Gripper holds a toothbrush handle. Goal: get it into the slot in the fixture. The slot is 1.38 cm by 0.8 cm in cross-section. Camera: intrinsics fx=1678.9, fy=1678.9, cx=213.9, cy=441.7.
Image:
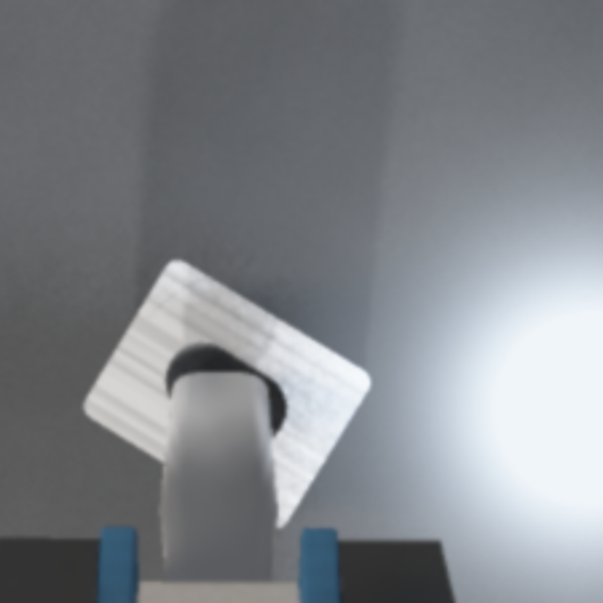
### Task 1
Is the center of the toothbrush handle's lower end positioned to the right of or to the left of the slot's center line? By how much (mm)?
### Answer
0.6 mm left
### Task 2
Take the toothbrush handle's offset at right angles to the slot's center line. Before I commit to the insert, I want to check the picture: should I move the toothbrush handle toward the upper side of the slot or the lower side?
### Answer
Move it toward the lower side in the picture.
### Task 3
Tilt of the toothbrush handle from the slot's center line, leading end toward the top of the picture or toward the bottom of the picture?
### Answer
Up
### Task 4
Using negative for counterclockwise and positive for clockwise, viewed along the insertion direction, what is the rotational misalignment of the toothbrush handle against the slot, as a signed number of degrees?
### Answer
-31°
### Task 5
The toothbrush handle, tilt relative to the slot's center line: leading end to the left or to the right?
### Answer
Left
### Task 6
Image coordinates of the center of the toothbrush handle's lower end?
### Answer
(219, 383)
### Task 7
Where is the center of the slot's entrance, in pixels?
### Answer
(226, 394)
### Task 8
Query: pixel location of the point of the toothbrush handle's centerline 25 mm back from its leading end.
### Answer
(219, 458)
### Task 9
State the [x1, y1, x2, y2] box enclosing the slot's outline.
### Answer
[165, 342, 287, 446]
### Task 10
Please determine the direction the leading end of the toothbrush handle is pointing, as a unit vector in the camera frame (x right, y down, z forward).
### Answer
[0.00, -0.31, 0.95]
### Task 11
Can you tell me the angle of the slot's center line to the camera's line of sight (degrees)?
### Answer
4
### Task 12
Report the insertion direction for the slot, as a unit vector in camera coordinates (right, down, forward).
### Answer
[0.07, -0.01, 1.00]
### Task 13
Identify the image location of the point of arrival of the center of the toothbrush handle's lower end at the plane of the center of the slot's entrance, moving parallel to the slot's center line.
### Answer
(220, 383)
